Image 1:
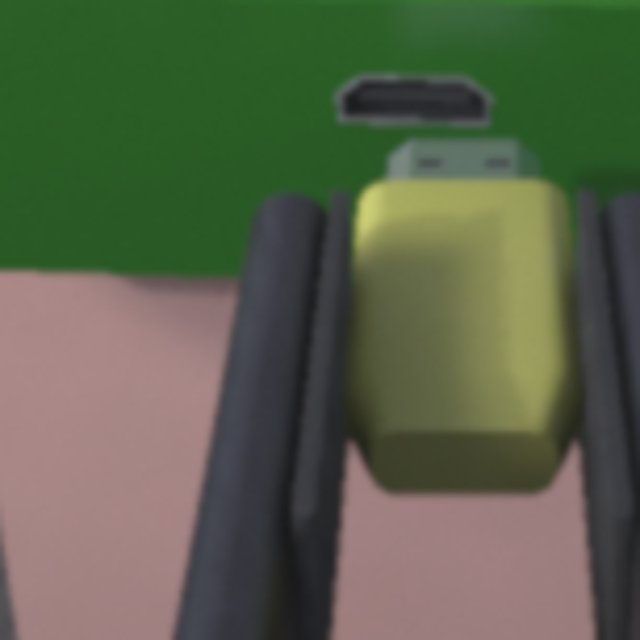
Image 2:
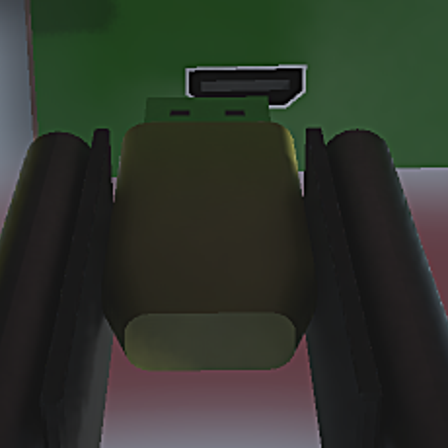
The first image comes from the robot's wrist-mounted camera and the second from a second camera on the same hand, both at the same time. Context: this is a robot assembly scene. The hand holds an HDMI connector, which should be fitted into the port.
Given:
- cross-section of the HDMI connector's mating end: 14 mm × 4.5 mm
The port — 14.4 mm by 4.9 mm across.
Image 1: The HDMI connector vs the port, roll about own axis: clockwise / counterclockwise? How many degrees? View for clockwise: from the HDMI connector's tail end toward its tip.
0°
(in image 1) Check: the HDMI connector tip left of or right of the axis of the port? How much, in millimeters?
right, 5.3 mm
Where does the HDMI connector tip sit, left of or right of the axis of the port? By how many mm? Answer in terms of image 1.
right, 5.3 mm
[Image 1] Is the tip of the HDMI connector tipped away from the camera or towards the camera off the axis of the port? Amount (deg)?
away, 7°
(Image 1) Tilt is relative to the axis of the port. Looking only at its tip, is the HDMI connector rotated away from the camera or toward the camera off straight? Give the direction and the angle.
Away from the camera, 7°
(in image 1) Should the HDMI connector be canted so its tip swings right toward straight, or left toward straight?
Right
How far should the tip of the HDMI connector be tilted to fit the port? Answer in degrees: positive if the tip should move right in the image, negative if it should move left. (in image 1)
+2°
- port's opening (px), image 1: [413, 100]
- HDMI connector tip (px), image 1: [463, 159]
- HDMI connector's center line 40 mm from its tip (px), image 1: [463, 459]
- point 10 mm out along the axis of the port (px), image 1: [406, 165]
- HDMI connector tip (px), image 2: [207, 113]
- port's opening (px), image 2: [246, 87]
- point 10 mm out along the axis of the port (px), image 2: [253, 115]
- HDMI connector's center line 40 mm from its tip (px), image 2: [209, 338]
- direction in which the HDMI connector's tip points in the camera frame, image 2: [-0.01, -0.41, 0.91]
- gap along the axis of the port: 8.9 mm
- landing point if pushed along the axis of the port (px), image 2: [203, 88]
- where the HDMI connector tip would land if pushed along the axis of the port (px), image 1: [467, 101]
